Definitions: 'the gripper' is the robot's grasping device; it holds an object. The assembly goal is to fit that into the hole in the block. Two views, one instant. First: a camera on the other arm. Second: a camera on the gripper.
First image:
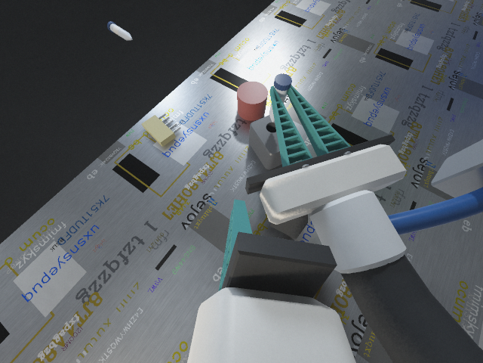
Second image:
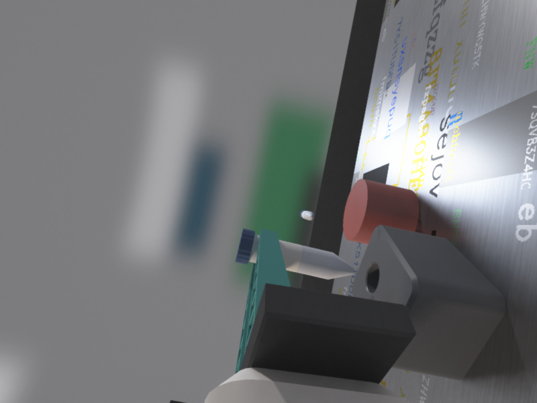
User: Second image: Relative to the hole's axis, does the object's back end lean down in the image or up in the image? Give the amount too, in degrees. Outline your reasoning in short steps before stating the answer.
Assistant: Leading end at (353, 271)
50 mm back along its center line: (246, 246)
If it were straight, that would be at (246, 249)
The difference has a component of 2.6 px up in the image
At about 2.26 px/mm, that's 2.6 / 2.26 = 1.2 mm
Its back end leans asin(1.2 / 50) = 1° that way, so its leading end points down in the image
Answer: up, 1 deg
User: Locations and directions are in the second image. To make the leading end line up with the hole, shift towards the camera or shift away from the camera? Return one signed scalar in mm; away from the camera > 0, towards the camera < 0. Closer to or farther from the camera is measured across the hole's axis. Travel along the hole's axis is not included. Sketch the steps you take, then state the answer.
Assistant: The second image: leading end at (353, 271), hole at (372, 277)
The first image: leading end at (273, 121), hole at (272, 127)
Let g be the gap along the axis, d the offset away from the second image's camera, and s the offset downward in the second image
s ≈ -1.2 mm
In the second image it looks 8.5 mm out along the axis: 0.92 g + 0.39 d = 8.5
In the first image it looks -0.9 mm across the axis (right is positive): -0.96 d - 0.29 s = -0.9
Solving: g = 8.7 mm, d = 1.3 mm
Answer: -1.3
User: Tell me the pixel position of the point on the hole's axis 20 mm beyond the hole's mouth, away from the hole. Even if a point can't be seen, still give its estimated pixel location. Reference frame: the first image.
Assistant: (275, 115)
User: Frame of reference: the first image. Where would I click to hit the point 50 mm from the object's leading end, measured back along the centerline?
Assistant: (282, 82)
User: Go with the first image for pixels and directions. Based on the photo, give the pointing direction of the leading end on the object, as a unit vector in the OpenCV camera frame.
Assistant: [-0.03, 0.43, 0.90]
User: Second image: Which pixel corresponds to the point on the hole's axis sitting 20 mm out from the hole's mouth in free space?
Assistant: (329, 269)
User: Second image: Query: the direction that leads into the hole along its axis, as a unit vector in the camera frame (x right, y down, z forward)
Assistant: [0.98, 0.21, 0.06]
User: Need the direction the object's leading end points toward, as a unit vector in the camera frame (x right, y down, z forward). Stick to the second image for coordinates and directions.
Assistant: [0.97, 0.23, 0.07]
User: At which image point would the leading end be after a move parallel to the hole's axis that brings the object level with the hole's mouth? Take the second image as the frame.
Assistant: (371, 274)
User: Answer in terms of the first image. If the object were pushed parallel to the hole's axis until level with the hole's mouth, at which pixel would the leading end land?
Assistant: (271, 126)
